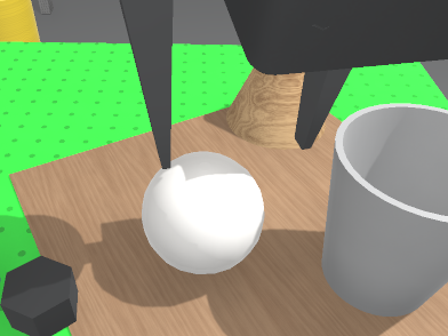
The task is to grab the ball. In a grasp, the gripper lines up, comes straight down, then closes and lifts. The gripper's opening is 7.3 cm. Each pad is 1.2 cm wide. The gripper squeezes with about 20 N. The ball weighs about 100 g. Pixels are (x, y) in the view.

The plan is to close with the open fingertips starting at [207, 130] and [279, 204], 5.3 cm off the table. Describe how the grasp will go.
It slips out as the fingers close.
